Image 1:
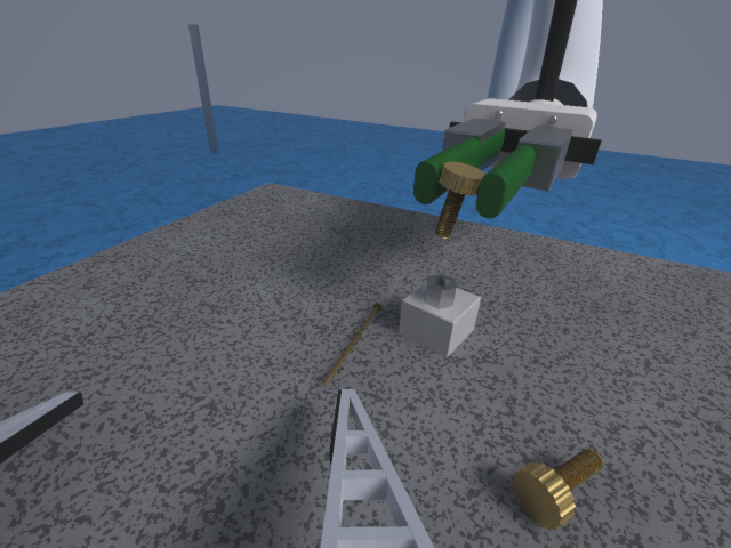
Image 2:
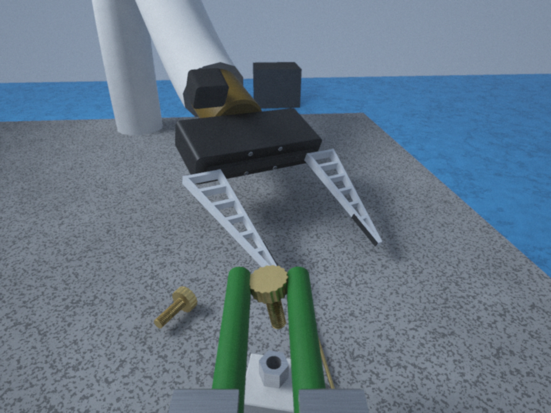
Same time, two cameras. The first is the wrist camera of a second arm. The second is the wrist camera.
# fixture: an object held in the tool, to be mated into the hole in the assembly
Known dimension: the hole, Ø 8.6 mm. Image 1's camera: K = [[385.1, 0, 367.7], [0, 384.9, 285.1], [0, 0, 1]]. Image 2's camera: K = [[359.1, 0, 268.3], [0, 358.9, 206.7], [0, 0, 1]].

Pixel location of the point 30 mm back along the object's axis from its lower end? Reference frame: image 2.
(268, 280)
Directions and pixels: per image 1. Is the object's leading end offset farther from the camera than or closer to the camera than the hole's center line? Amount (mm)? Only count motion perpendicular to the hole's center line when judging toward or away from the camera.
closer, 3 mm
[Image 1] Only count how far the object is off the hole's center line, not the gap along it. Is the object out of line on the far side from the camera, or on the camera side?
On the camera side, 3 mm.
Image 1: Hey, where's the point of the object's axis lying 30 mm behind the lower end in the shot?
(463, 173)
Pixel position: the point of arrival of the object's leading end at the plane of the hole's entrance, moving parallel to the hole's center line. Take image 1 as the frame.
(434, 283)
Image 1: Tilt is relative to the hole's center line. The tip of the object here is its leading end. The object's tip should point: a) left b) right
b
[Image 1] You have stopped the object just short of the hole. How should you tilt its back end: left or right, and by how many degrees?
Left, 10°
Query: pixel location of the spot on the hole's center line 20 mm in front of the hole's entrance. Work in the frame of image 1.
(447, 246)
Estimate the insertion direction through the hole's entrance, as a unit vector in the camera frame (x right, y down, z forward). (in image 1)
[-0.04, 0.85, 0.53]
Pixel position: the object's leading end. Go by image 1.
(442, 234)
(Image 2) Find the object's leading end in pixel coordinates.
(278, 323)
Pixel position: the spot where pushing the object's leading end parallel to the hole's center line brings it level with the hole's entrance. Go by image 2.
(278, 357)
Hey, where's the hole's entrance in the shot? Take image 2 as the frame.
(273, 362)
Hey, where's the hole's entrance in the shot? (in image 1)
(441, 281)
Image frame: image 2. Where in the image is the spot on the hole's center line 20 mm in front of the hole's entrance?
(274, 337)
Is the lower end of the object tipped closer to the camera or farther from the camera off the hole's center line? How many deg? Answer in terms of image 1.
farther, 2°
